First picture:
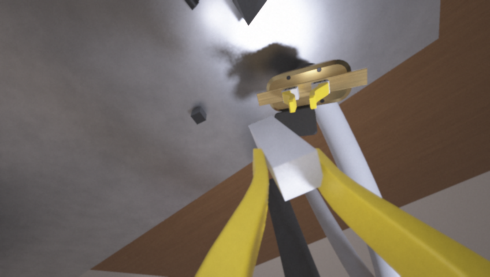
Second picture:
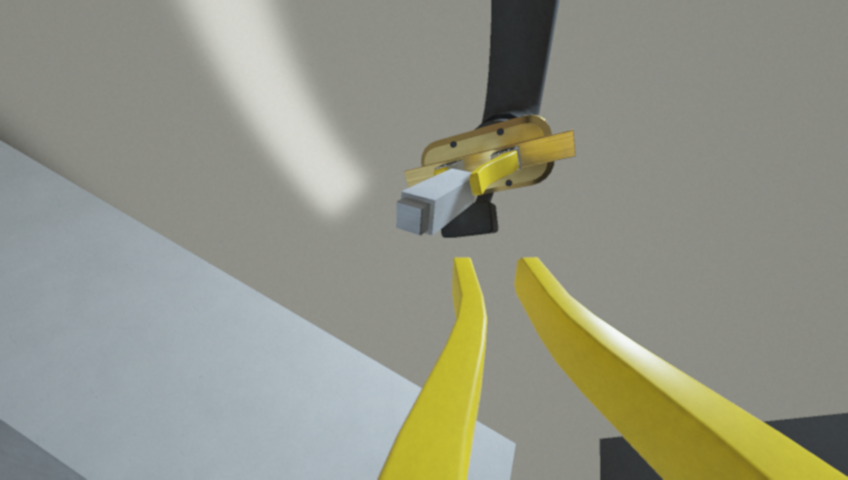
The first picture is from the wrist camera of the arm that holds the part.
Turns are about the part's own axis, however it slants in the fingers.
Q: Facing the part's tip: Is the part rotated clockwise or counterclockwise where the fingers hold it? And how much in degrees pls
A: Clockwise, 21°
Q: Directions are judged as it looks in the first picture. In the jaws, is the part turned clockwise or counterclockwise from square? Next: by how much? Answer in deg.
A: Counterclockwise, 21°
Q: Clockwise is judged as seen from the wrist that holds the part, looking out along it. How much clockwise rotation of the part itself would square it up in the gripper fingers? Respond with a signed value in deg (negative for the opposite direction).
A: 21
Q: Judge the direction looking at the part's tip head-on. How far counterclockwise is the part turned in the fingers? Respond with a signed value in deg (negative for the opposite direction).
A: -21
